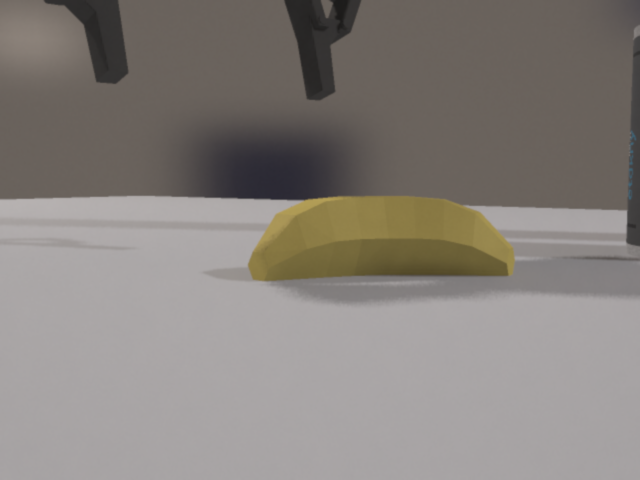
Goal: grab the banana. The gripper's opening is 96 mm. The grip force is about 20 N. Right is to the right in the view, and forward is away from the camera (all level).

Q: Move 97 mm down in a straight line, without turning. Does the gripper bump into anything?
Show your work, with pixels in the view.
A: Path of the gripper's tip: (227, 87) to (230, 310)
Height above the table: 77 mm to -20 mm
After 76 mm, a finger hits the table at (318, 255).
Answer: Yes
